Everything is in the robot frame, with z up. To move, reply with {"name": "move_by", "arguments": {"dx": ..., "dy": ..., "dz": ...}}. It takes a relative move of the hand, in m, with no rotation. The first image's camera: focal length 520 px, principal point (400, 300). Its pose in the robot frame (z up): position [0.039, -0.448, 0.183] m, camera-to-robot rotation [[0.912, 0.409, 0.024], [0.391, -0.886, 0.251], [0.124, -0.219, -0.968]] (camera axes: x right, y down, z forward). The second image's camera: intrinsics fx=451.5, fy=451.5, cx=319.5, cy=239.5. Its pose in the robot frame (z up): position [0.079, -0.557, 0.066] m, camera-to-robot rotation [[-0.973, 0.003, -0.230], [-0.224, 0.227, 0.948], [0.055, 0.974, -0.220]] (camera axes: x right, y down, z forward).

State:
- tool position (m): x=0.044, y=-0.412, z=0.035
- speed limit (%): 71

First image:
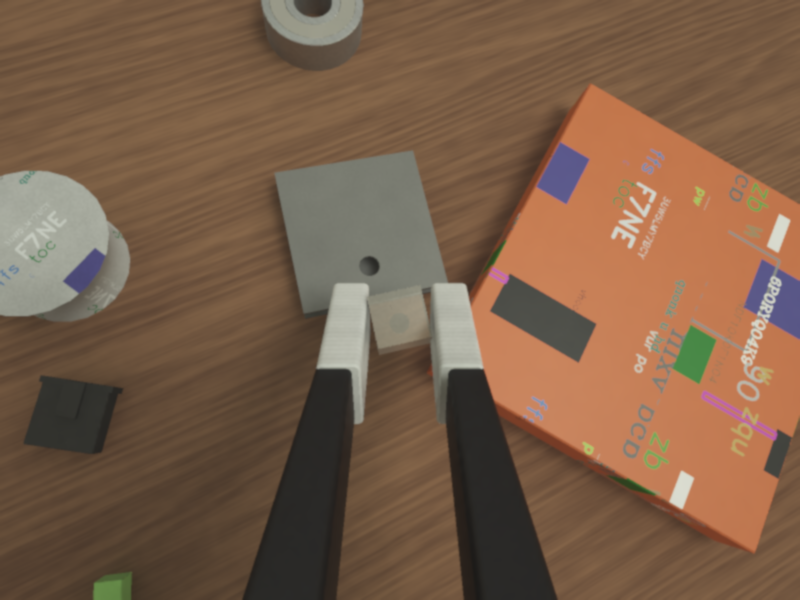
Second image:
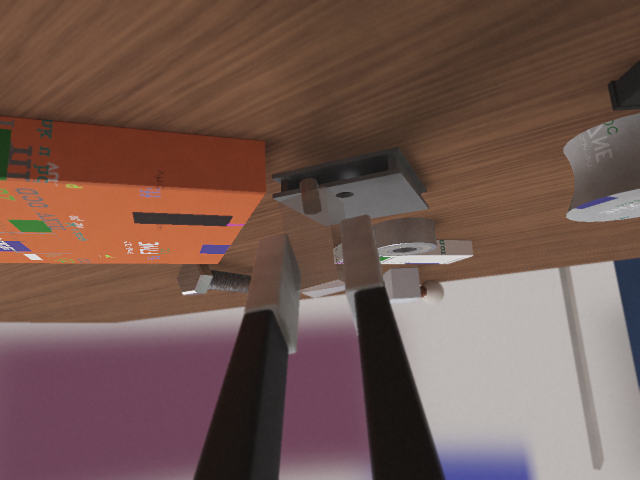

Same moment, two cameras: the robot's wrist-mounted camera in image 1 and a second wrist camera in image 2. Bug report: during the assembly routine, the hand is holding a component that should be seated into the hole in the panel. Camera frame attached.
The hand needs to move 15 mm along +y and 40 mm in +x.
{"name": "move_by", "arguments": {"dx": 0.040, "dy": 0.015, "dz": 0.000}}

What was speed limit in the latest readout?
71%

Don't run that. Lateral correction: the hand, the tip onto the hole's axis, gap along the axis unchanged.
{"name": "move_by", "arguments": {"dx": -0.018, "dy": 0.015, "dz": 0.000}}
